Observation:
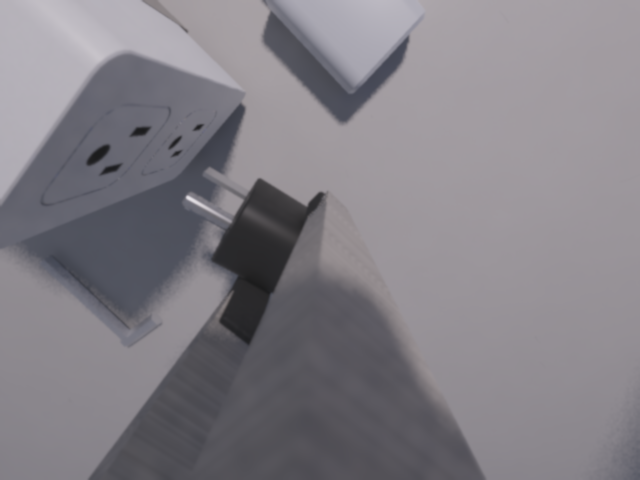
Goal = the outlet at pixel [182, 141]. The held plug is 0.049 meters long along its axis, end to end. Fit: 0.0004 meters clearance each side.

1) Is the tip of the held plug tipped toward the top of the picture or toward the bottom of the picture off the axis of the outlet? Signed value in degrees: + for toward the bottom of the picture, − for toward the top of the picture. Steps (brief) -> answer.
Tip at (191,191)
30 mm back along its center line: (275,239)
If it were straight, that would be at (264,254)
The difference has a component of 18.7 px toward the top of the picture
At about 3.06 px/mm, that's 18.7 / 3.06 = 6.1 mm
Its tail end leans asin(6.1 / 30) = 12° that way, so its tip points toward the bottom of the picture
So: 12

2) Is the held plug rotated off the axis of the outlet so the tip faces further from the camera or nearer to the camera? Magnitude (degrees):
Nearer, 2°

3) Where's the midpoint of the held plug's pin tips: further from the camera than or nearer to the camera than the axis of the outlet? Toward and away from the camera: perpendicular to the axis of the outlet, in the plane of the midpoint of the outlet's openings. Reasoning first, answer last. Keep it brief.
Tip at (191,191), outlet at (182,141)
Gap along the axis ≈ 15.4 mm
Pushed straight in, it lands at (150,155)
Its miss has a component of 12.5 px nearer to the camera
Scale that way ≈ 0.81 px/mm
Offset = 12.5 / 0.81 = 15.4 mm
So: Nearer

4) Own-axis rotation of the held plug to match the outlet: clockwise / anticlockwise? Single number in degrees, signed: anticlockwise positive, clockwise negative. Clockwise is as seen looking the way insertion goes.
-3

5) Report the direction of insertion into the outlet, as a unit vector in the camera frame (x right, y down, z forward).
[-0.71, -0.66, -0.22]

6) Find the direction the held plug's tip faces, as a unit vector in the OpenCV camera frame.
[-0.83, -0.50, -0.27]
